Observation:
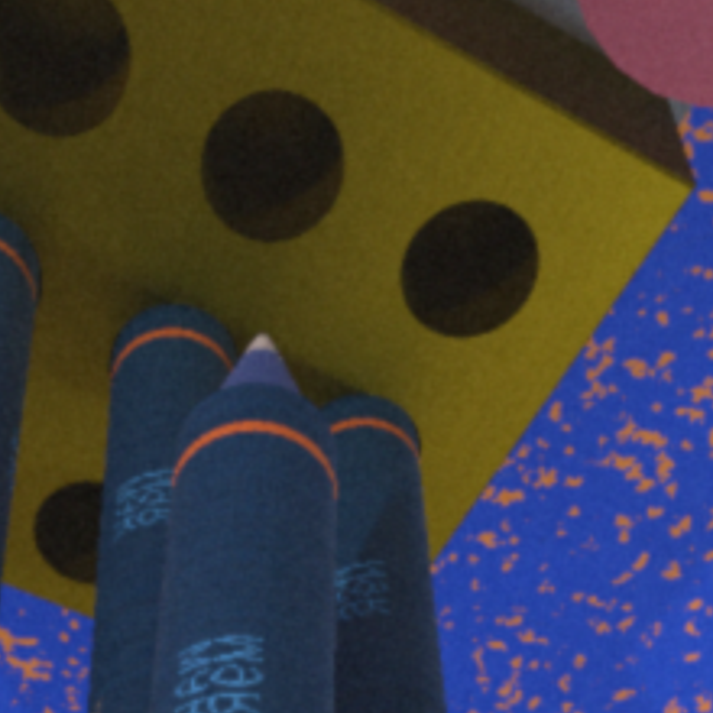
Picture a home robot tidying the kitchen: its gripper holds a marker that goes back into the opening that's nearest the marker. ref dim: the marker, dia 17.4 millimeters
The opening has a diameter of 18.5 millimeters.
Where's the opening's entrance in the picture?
(272, 168)
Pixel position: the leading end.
(262, 342)
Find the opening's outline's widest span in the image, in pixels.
154
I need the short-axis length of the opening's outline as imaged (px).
144
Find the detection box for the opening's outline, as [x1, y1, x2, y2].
[200, 89, 344, 242]
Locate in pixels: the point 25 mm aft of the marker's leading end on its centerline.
(255, 476)
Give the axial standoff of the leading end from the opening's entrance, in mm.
37.8
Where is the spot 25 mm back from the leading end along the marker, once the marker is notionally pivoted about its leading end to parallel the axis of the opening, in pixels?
(265, 470)
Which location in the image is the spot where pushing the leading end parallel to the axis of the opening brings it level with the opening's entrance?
(259, 181)
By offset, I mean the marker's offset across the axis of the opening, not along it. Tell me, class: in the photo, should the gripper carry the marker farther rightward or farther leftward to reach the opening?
It should carry it farther rightward.
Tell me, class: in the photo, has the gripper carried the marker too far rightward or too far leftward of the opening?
It has carried it too far leftward.
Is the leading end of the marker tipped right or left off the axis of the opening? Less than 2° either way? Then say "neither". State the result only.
right
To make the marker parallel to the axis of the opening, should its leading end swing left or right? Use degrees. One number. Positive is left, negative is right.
+3
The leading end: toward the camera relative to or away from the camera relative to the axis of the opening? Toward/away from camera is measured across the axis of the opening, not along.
away
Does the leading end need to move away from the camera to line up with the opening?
no
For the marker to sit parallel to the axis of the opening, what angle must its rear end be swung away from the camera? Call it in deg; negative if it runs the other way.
-2
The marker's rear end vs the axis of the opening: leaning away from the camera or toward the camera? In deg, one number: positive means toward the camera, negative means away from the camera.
-2
